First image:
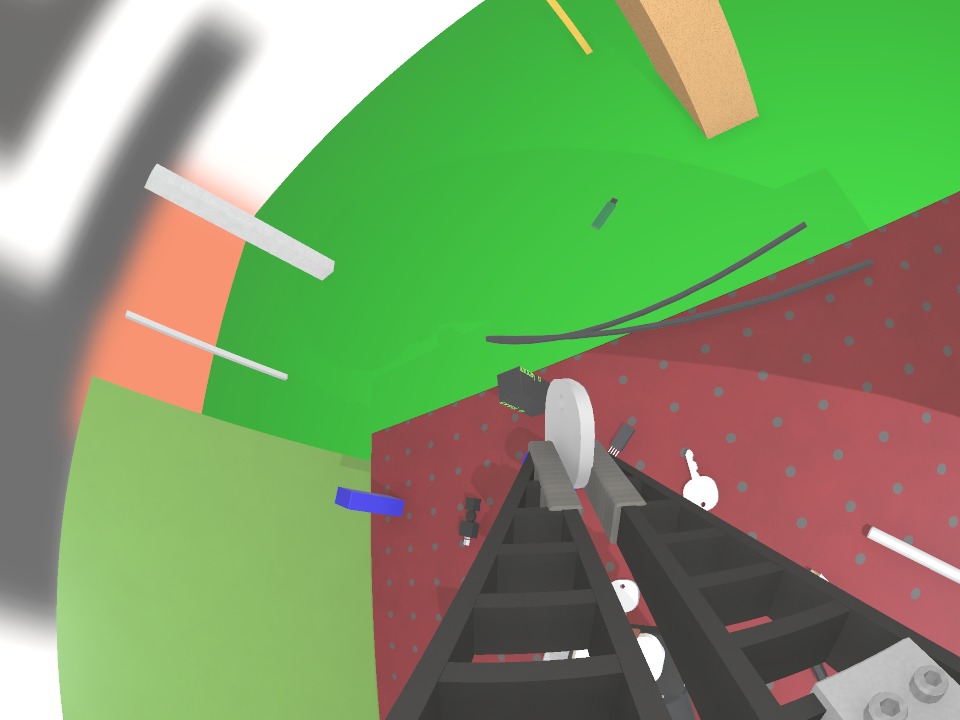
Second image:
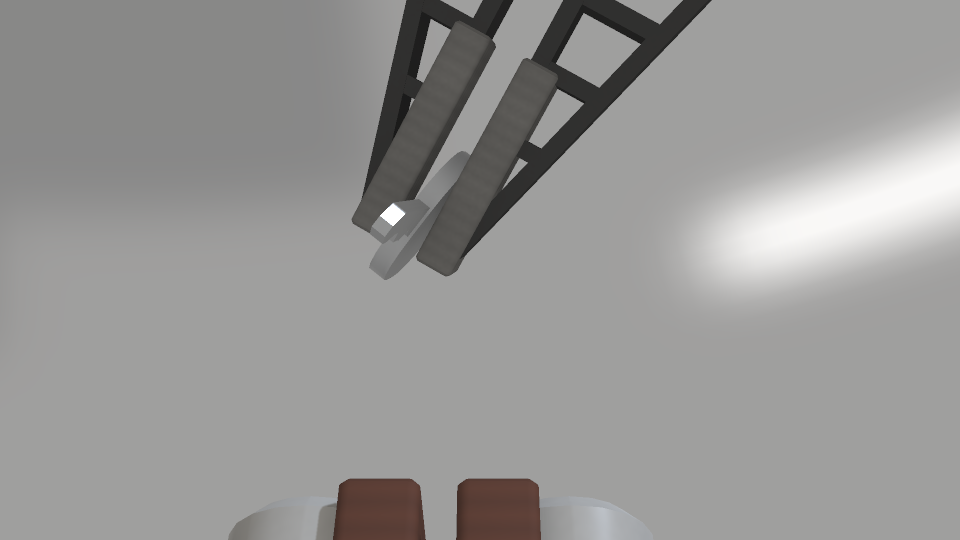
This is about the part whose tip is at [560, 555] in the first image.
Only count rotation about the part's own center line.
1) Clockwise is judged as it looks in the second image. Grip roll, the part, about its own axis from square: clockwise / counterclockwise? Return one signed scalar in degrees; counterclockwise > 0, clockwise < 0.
-9

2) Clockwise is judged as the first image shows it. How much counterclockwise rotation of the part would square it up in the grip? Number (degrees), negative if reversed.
-9

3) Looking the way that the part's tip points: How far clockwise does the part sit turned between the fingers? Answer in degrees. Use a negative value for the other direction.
-9

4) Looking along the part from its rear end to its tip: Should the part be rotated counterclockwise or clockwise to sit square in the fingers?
clockwise
